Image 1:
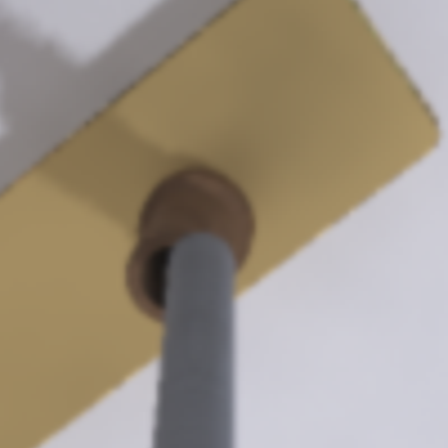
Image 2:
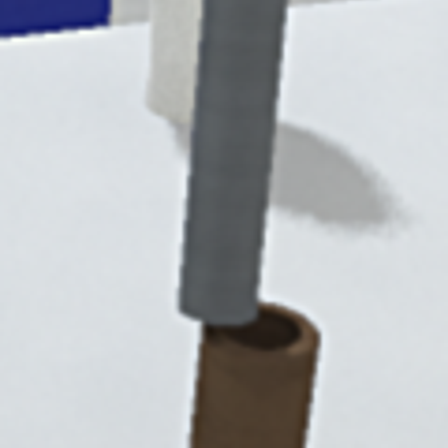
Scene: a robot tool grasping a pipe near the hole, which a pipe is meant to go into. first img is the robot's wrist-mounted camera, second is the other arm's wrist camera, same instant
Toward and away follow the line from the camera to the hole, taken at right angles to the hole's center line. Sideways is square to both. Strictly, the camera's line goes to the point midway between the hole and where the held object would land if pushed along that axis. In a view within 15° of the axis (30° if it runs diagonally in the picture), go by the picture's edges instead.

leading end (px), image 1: [202, 264]
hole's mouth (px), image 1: [172, 279]
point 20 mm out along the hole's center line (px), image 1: [151, 322]
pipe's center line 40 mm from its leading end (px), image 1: [195, 403]
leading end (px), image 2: [217, 309]
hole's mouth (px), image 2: [261, 328]
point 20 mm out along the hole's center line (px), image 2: [283, 149]
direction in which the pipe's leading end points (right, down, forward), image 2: [-0.11, 0.91, 0.40]
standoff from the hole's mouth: 1.7 mm
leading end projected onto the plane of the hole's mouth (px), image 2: [215, 324]
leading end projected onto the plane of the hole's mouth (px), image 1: [203, 261]
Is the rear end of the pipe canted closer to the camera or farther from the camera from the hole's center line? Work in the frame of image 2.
farther
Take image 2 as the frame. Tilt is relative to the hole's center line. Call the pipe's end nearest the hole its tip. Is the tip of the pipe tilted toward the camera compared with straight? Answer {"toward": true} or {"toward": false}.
{"toward": true}
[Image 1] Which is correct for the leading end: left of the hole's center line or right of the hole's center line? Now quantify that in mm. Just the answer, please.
right, 2.5 mm
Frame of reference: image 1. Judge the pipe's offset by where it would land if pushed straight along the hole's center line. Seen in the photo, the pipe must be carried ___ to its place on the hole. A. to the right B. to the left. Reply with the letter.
B
